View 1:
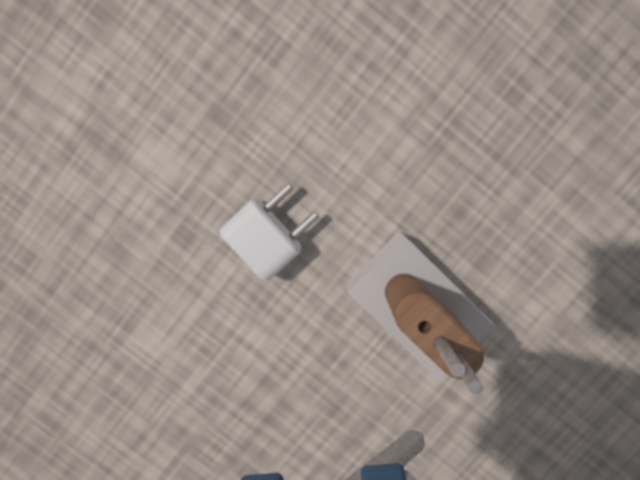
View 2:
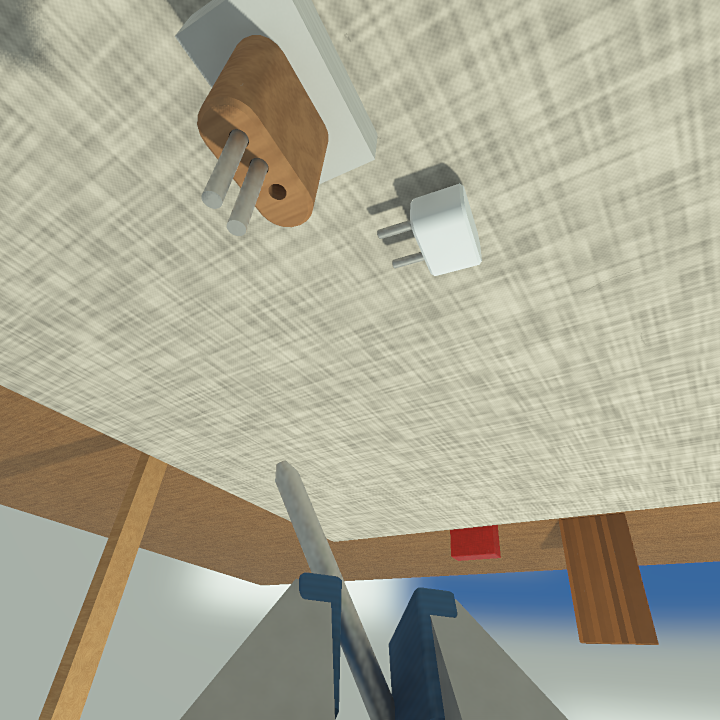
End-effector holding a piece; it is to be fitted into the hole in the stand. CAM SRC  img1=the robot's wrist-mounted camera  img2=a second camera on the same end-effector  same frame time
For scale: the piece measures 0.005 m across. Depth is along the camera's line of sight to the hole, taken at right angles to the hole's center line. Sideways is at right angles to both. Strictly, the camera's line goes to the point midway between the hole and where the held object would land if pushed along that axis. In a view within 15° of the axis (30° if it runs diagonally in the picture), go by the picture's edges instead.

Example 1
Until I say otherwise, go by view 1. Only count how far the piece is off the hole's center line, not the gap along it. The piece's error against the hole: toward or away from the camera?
Toward
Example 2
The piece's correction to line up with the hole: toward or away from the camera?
Away
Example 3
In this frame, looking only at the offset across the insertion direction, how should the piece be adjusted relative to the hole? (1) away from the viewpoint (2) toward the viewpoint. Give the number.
1
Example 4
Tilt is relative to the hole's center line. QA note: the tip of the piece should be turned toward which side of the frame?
Left
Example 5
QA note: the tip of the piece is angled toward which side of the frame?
Right
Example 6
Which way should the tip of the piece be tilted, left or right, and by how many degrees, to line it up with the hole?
Left, 27 degrees
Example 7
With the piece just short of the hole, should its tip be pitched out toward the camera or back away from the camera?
Out toward the camera
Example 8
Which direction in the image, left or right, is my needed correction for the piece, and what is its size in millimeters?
Right, 14.6 mm
